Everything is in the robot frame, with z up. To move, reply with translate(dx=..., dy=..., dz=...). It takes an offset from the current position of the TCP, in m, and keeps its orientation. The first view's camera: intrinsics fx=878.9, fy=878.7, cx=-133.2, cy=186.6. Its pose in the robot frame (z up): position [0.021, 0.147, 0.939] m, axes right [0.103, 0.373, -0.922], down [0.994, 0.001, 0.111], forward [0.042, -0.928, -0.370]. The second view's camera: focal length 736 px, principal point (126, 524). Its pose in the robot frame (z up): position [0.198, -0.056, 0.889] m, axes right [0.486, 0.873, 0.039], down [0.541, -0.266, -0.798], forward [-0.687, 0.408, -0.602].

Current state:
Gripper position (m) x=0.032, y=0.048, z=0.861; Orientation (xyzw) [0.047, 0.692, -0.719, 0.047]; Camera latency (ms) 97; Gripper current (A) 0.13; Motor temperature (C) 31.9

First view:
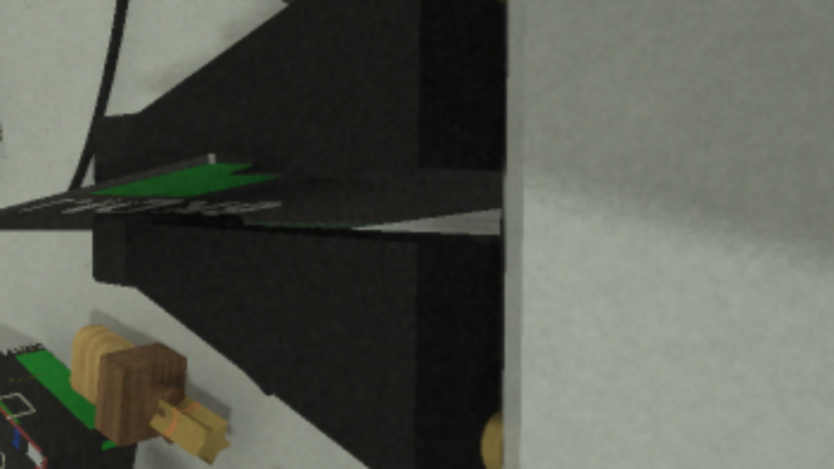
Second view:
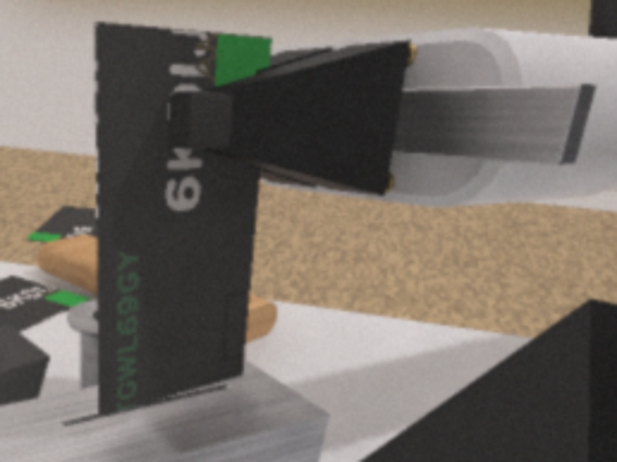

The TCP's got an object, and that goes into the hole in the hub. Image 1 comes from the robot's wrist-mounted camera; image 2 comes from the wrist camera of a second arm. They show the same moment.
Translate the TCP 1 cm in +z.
translate(dx=0.000, dy=0.000, dz=0.010)
